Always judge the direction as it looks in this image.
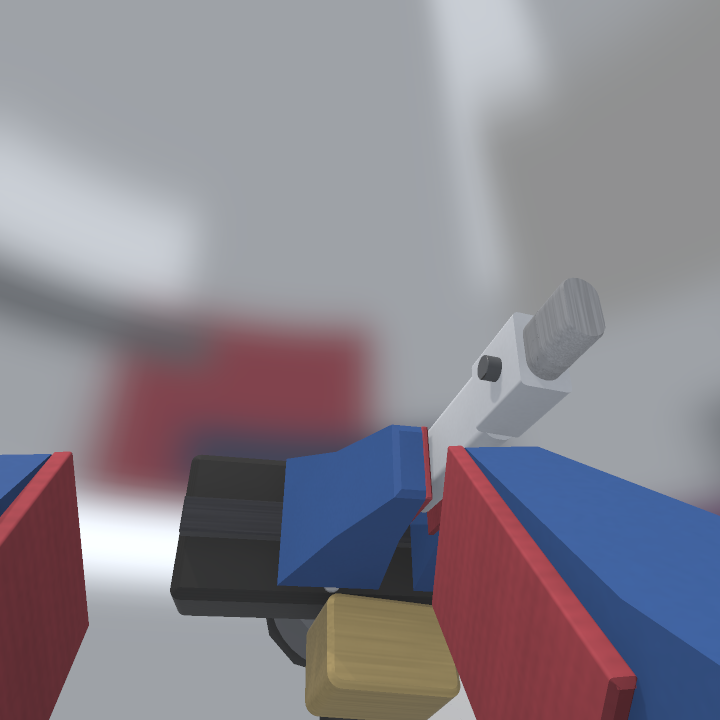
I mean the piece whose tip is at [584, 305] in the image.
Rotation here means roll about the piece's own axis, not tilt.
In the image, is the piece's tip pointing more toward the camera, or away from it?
Toward
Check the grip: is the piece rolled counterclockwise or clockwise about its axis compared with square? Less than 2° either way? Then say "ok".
Clockwise
